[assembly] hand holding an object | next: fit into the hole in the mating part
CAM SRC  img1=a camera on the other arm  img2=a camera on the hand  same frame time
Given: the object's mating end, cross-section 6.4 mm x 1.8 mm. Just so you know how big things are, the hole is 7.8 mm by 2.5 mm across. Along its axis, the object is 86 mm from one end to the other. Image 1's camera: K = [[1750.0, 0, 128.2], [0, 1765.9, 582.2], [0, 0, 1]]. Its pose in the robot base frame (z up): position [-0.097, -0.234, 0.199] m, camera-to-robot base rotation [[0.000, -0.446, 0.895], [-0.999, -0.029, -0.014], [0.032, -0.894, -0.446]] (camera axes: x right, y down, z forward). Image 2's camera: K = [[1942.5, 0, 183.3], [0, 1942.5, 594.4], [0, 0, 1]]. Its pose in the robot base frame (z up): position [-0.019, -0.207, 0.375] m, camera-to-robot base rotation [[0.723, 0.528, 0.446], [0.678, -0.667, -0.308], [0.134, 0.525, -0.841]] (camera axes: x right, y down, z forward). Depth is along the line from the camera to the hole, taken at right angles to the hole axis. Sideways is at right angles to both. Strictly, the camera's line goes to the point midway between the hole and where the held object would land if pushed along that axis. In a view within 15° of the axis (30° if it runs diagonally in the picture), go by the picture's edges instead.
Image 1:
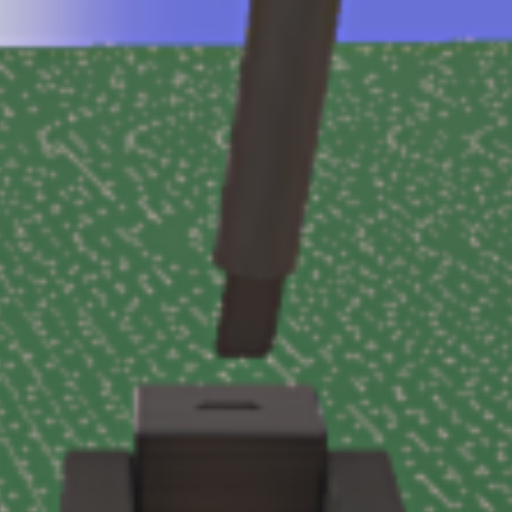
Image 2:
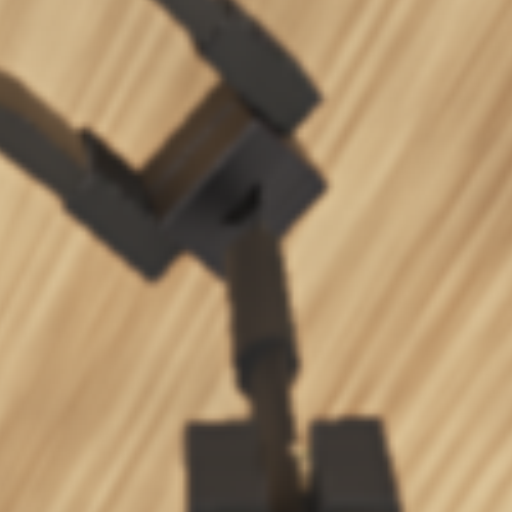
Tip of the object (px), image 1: [239, 354]
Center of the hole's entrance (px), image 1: [228, 406]
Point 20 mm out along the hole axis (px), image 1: [233, 213]
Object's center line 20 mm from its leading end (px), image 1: [269, 164]
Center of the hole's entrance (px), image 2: [245, 208]
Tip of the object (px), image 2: [251, 231]
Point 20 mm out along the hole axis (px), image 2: [275, 262]
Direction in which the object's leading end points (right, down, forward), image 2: [-0.01, -0.53, 0.85]
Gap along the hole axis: 5.3 mm
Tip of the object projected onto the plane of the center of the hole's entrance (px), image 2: [243, 217]
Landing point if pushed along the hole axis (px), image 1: [238, 403]

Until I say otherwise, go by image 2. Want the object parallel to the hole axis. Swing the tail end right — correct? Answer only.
Yes
